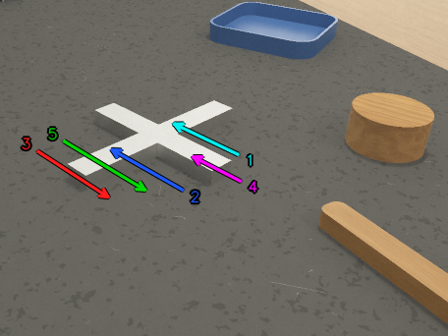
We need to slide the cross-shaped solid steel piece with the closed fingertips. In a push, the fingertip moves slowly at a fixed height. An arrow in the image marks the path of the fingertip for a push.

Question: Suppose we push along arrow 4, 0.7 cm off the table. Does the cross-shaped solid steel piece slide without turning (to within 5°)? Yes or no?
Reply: Yes
